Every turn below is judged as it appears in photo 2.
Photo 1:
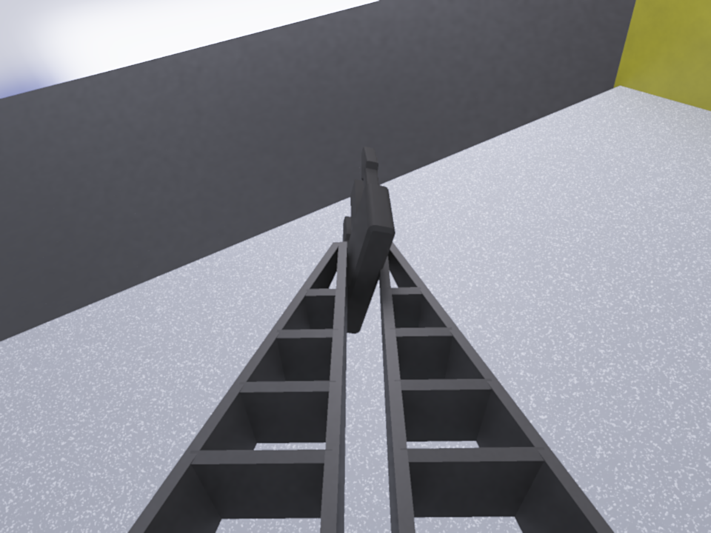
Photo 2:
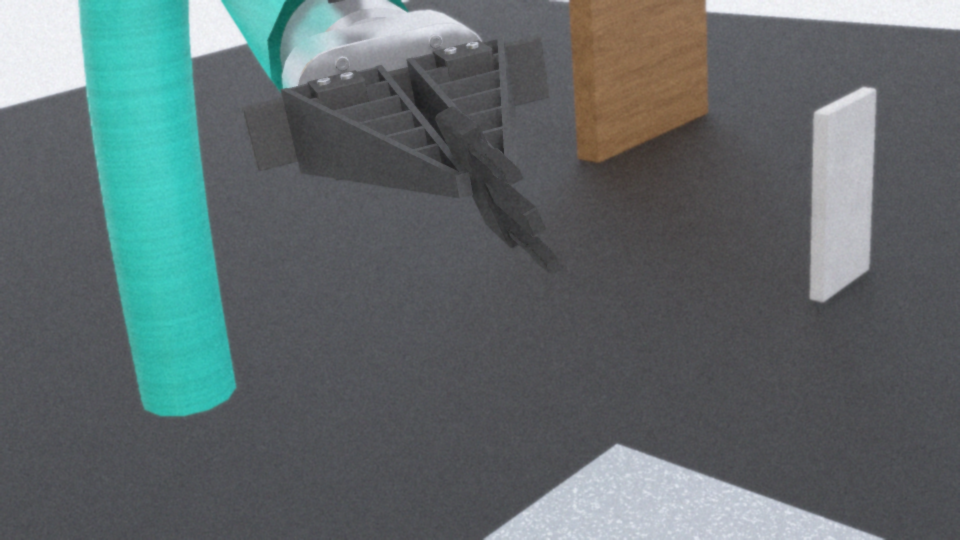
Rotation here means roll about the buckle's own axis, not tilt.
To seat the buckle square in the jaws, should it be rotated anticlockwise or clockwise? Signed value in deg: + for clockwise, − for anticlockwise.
+15
